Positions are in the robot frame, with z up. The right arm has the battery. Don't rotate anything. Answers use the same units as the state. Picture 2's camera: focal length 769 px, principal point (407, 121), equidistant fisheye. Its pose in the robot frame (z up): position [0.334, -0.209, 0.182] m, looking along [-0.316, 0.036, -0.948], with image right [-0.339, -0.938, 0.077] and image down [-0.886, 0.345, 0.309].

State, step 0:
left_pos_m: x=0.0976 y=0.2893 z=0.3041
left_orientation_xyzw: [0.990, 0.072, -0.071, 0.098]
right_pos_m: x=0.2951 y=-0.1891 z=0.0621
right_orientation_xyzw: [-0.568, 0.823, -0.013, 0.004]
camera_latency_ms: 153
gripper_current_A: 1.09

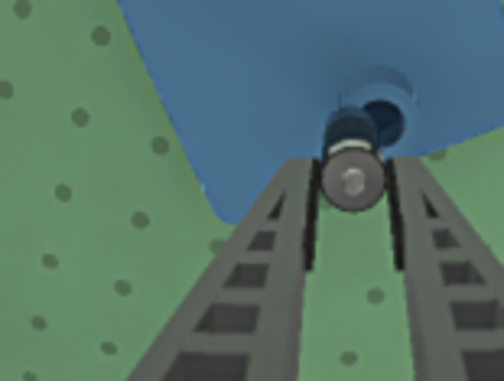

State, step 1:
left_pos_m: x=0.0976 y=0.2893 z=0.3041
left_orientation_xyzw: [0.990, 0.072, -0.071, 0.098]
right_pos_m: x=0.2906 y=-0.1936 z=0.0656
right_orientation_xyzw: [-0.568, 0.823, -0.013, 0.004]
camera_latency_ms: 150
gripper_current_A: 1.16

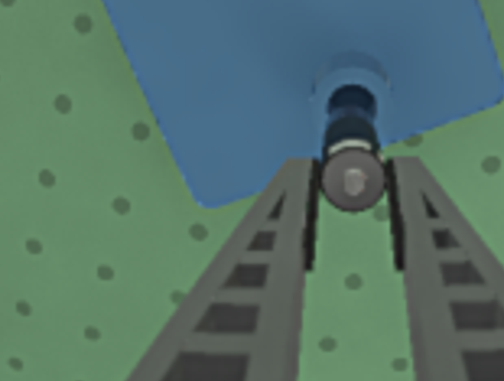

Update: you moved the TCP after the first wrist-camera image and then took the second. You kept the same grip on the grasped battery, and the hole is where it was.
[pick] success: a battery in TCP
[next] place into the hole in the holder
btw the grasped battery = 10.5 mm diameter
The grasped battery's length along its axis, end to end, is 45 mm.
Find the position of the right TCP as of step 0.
x=0.2951 y=-0.1891 z=0.0621
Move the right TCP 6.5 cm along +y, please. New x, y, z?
x=0.2906 y=-0.1286 z=0.0656
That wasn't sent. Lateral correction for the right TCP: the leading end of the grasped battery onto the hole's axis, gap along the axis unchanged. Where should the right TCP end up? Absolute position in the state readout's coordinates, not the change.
x=0.2925 y=-0.1950 z=0.0656
